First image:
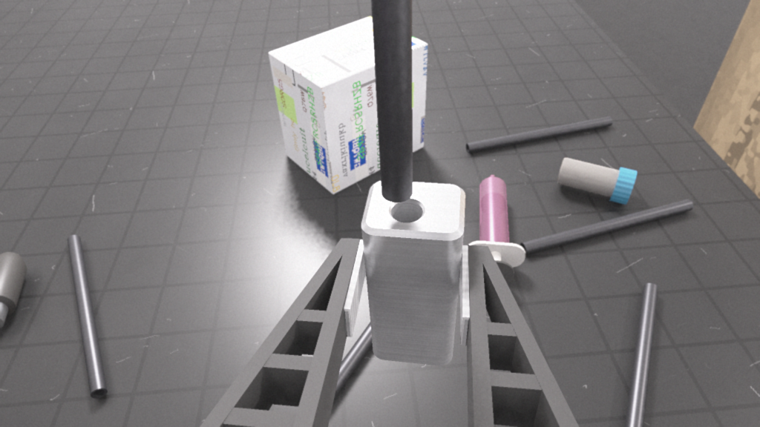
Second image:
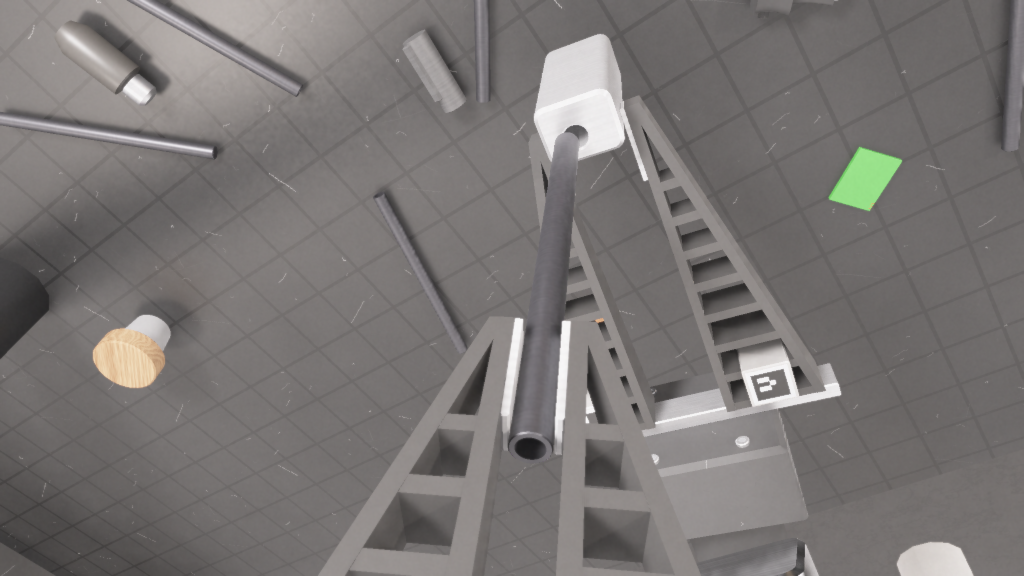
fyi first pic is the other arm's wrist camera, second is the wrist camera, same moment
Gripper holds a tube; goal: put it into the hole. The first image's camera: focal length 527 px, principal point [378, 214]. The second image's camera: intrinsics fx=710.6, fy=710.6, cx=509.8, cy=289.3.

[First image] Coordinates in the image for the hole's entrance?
[406, 210]
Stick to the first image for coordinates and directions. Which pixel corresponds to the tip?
[397, 192]
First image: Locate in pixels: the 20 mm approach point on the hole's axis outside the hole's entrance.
[406, 143]
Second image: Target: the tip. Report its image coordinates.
[566, 144]
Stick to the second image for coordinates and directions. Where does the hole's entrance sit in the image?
[575, 137]
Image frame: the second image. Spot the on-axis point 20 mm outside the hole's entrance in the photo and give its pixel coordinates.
[573, 166]
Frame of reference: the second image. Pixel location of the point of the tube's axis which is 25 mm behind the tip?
[562, 180]
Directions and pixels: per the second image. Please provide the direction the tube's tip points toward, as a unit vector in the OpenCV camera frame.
[0.11, -0.58, 0.81]
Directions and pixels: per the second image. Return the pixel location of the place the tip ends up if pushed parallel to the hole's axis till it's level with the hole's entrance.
[567, 137]
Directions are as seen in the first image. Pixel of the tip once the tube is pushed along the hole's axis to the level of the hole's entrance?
[397, 207]
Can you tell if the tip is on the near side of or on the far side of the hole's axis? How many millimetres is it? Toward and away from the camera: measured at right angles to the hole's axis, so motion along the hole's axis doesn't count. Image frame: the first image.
1.2 mm to the far side
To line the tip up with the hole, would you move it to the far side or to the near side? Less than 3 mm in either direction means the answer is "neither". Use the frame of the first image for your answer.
neither
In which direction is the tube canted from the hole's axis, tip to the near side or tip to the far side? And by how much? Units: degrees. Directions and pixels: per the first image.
1° to the near side
